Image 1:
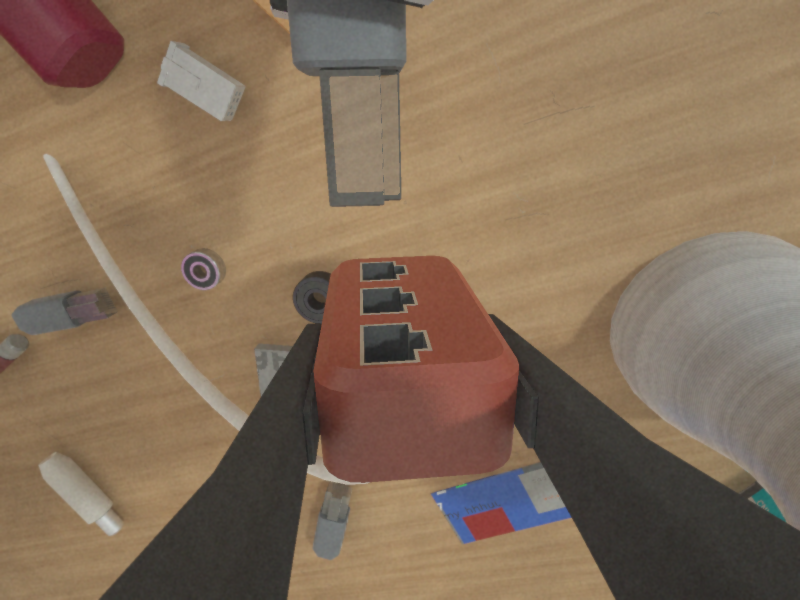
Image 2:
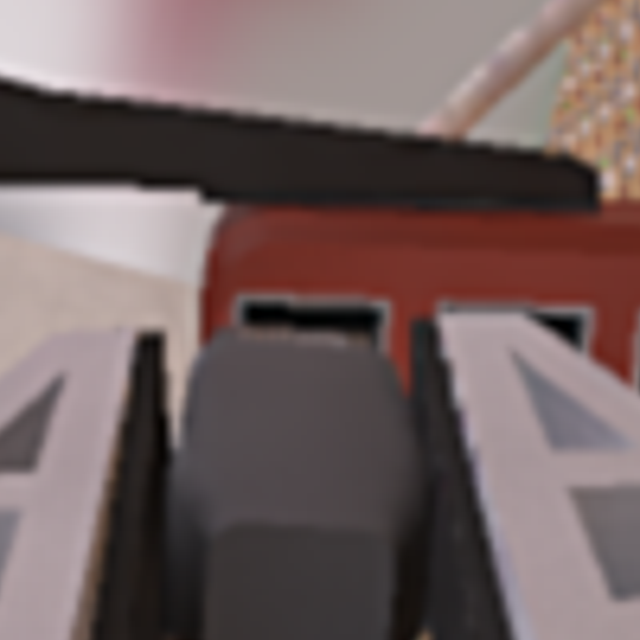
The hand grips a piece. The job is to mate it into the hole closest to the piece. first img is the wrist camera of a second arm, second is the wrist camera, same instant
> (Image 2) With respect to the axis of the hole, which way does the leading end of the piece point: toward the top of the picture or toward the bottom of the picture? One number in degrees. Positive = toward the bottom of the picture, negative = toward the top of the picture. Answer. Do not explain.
0
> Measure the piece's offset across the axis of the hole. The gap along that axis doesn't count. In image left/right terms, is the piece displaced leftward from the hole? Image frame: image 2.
Yes
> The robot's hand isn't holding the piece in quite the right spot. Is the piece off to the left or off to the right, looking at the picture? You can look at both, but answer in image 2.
It's off to the left.
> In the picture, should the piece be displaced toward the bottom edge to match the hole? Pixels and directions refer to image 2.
Yes
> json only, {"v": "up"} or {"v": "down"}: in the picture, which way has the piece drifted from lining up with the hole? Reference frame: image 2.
{"v": "up"}
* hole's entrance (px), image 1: (387, 342)
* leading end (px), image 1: (359, 198)
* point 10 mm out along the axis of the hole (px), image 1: (385, 281)
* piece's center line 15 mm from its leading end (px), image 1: (352, 71)
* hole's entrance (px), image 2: (310, 344)
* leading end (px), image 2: (288, 373)
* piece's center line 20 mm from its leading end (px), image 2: (292, 453)
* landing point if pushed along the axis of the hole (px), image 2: (285, 307)
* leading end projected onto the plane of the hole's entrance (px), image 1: (367, 350)
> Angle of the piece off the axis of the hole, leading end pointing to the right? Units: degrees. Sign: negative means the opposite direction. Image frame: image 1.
0
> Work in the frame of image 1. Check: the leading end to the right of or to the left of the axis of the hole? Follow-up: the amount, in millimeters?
3 mm left
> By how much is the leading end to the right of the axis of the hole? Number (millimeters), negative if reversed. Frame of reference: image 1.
-3
